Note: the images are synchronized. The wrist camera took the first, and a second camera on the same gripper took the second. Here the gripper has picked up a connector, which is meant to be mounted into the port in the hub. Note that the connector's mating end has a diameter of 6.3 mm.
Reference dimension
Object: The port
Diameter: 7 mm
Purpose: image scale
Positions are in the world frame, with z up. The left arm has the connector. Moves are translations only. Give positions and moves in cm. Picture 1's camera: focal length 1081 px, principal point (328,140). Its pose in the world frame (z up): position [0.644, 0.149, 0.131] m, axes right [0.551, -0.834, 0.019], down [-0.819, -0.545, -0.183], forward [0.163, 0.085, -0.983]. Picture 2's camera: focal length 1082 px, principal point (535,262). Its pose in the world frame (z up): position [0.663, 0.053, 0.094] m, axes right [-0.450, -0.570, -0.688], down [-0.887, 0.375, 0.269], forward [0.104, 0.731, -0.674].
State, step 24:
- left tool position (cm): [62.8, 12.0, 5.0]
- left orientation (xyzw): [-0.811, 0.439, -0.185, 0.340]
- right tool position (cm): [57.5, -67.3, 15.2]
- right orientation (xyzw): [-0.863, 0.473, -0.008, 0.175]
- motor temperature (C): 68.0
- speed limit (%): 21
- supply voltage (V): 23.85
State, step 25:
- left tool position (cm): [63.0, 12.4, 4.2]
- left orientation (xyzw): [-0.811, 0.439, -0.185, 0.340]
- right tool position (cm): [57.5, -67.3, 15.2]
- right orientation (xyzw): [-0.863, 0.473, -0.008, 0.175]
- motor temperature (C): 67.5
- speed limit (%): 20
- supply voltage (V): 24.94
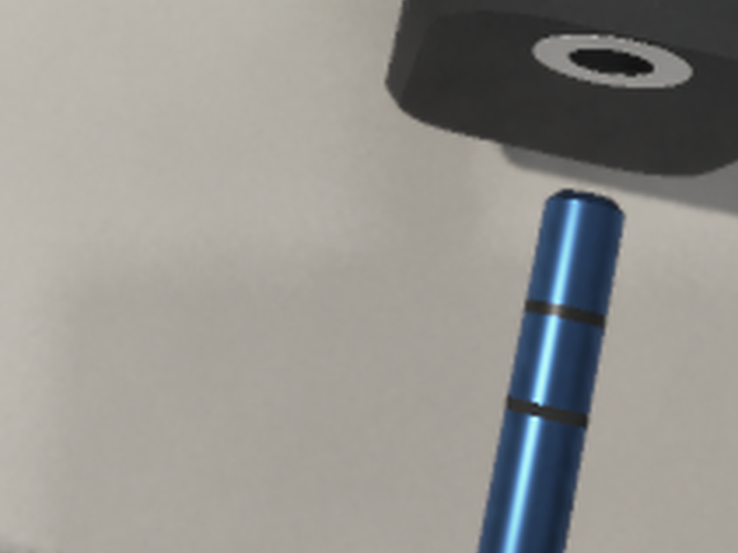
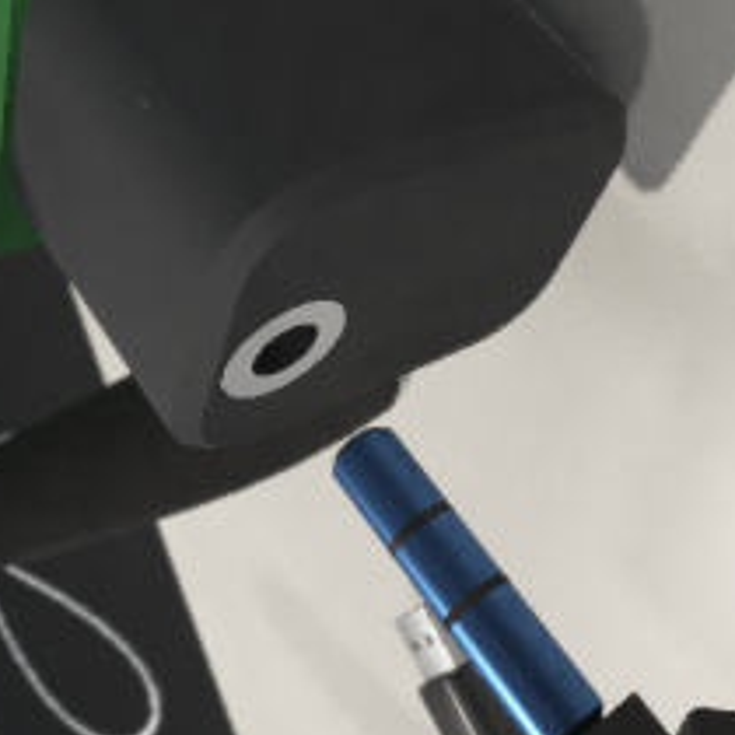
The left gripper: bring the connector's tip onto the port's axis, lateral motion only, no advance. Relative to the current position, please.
[0.0, 0.0, 0.0]
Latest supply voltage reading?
24.94 V
